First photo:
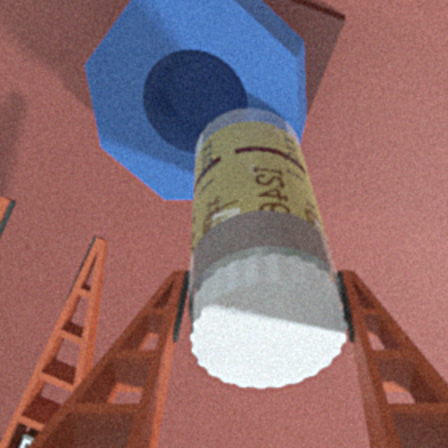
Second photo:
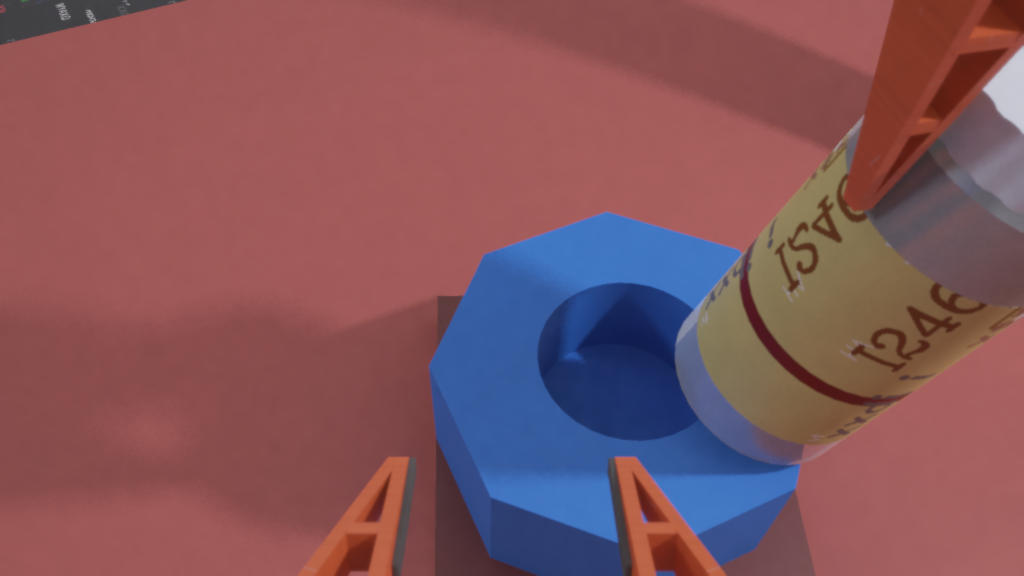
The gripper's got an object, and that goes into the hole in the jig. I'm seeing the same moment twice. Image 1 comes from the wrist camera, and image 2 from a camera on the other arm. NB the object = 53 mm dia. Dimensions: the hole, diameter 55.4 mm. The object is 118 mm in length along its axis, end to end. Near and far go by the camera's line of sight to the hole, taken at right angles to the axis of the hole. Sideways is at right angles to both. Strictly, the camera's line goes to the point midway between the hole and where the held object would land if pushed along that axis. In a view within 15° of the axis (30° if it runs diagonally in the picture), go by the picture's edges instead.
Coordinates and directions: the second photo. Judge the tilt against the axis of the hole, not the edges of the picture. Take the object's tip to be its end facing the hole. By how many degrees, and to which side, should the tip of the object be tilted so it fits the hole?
15° to the right

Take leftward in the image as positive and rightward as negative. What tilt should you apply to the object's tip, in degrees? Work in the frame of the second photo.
-15°
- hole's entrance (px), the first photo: [194, 103]
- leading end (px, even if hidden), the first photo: [247, 153]
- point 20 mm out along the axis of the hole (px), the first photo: [183, 116]
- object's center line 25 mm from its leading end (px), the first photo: [251, 180]
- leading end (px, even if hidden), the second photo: [757, 380]
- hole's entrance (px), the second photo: [629, 356]
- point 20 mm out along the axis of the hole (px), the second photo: [638, 319]
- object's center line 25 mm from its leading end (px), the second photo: [804, 337]
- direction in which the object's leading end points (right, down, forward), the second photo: [-0.28, 0.53, 0.80]
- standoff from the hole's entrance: 6.6 mm
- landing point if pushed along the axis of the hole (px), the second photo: [751, 391]
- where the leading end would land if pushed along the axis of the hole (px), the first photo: [250, 149]

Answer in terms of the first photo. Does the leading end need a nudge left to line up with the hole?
yes
